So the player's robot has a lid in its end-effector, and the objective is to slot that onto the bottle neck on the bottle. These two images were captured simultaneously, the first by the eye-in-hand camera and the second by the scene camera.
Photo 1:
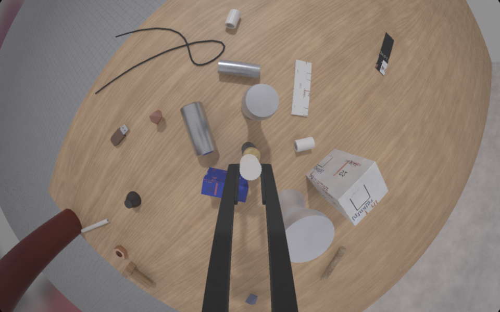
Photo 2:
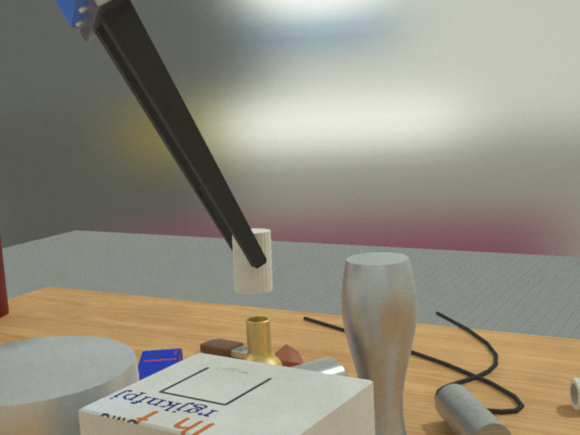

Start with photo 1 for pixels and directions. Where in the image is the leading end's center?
(249, 163)
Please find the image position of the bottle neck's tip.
(253, 160)
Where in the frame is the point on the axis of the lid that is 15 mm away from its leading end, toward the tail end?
(249, 166)
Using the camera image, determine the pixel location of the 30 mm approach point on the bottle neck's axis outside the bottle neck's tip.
(257, 168)
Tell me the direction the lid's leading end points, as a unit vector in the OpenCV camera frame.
[-0.04, -0.15, 0.99]
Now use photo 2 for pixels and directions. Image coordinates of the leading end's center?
(253, 290)
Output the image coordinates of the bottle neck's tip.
(257, 319)
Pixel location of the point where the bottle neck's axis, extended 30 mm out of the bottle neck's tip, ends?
(253, 251)
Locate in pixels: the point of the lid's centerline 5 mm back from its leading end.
(253, 278)
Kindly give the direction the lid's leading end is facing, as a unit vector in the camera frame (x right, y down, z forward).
[0.03, 0.99, 0.12]
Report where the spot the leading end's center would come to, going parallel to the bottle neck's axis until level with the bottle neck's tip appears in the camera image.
(255, 316)
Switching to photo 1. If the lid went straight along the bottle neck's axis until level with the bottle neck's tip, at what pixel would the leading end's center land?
(248, 160)
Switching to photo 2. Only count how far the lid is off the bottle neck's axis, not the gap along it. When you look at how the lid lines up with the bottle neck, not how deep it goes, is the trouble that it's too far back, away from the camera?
Yes
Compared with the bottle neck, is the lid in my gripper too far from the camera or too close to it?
It's too far from the camera.
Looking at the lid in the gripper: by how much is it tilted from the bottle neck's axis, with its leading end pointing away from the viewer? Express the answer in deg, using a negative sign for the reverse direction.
-2
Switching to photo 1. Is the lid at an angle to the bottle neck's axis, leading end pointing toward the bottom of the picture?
Yes
